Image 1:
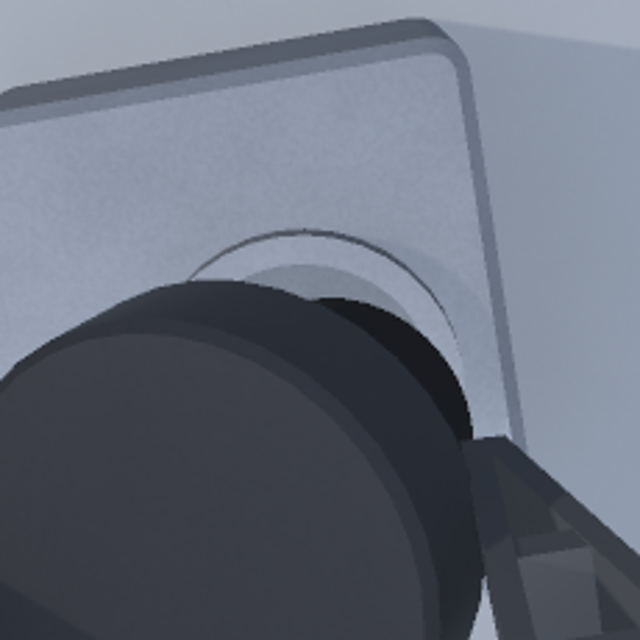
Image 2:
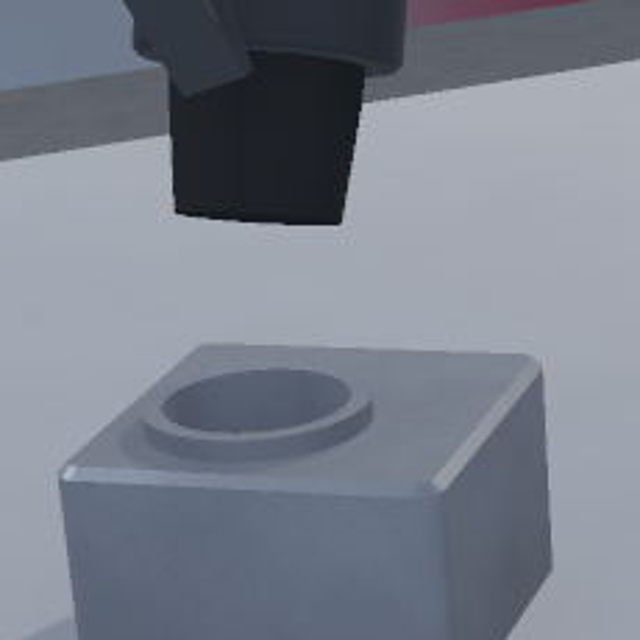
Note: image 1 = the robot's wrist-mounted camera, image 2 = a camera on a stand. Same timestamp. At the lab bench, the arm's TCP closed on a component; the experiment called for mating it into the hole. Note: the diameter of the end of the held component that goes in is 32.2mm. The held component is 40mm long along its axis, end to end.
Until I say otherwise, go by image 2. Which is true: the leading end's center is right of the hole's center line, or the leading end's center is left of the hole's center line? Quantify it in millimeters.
right, 3.1 mm
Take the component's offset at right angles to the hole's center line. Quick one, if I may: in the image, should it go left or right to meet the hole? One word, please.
left
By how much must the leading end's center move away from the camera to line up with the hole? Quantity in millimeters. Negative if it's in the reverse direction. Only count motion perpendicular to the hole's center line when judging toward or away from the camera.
7.4
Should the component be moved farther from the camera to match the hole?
Yes
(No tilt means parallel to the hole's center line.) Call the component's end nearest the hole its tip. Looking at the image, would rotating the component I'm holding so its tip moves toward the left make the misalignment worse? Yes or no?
Yes
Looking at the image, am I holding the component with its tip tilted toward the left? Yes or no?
Yes
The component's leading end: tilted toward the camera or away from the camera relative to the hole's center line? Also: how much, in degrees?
toward, 19 degrees
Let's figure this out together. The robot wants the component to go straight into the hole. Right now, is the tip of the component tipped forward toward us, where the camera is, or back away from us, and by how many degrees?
Forward toward us, 19 degrees.
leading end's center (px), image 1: (343, 427)
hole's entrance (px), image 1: (303, 392)
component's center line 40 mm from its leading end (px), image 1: (174, 584)
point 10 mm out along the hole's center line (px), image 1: (302, 416)
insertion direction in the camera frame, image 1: [0.05, -0.21, 0.98]
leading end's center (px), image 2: (258, 218)
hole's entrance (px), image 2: (256, 400)
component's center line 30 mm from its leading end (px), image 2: (268, 35)
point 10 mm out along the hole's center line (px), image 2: (251, 345)
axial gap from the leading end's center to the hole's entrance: 34.3 mm
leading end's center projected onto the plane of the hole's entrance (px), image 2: (275, 412)
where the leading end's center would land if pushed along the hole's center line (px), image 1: (341, 342)
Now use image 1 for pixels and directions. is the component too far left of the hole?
no
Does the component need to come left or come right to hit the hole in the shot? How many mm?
Left, 4.6 mm
